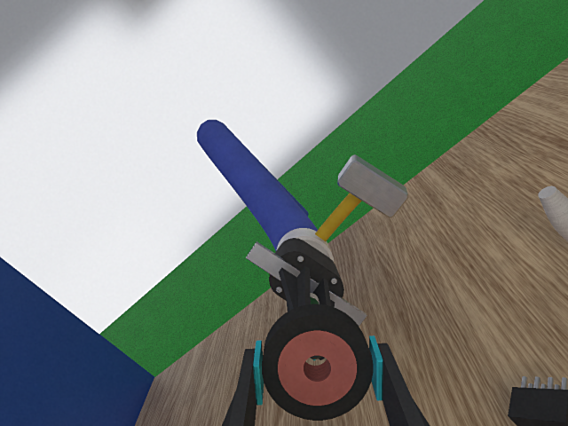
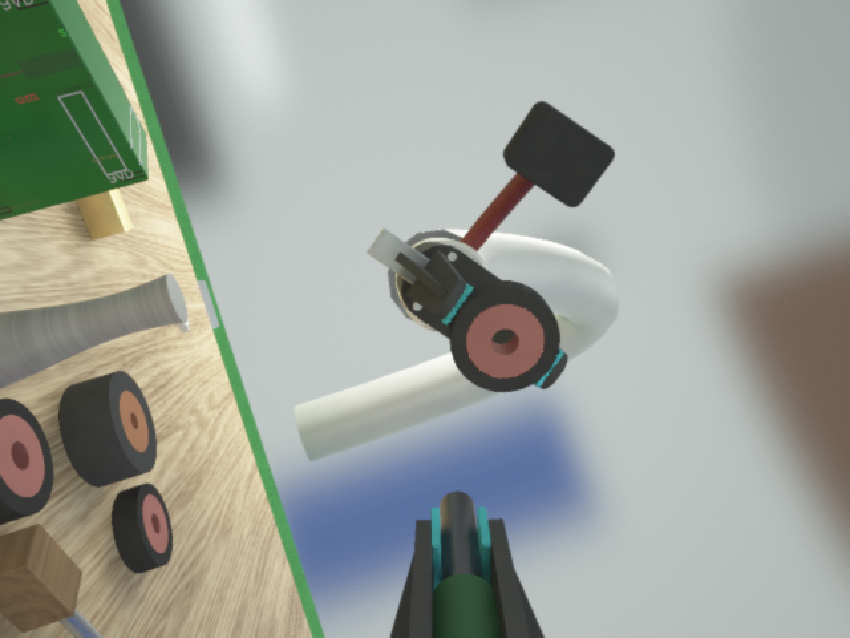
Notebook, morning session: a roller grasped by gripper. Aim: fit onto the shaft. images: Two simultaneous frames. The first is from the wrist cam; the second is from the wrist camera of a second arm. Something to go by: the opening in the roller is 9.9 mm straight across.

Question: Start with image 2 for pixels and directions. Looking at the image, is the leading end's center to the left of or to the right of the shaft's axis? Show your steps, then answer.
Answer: Leading end at (505,342), shaft at (456,502)
Gap along the axis ≈ 65.2 mm
Pushed straight on, it lands at (533,421)
Its miss has a component of 90.9 px right
Scale that way ≈ 3.79 px/mm
Offset = 90.9 / 3.79 = 24.0 mm
Answer: Right
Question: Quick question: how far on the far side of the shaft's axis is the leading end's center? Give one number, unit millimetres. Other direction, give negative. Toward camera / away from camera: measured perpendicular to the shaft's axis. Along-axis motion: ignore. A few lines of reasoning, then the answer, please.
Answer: Image 2: leading end at (505,342), shaft at (456,502)
Image 1: leading end at (315,353), shaft at (315,353)
Let g be the gap along the axis, d the offset away from image 2's camera, and s the offset to the right in image 2
s ≈ 24.0 mm
In image 2 it looks 53.9 mm out along the axis: 0.54 g - 0.84 d + 0.1 s = 53.9
In image 1 it looks 0.1 mm out along the axis: 0.43 g + 0.57 d - 0.7 s = 0.1
Solving: g = 65.1 mm, d = -19.5 mm
Answer: -19.5
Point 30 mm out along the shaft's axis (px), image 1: (318,381)
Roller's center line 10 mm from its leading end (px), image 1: (316,365)
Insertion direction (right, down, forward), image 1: [0.03, -0.12, 0.99]
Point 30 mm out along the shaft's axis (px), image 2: (452,449)
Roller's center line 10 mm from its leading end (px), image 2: (502,333)
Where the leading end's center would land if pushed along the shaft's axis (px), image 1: (308,298)
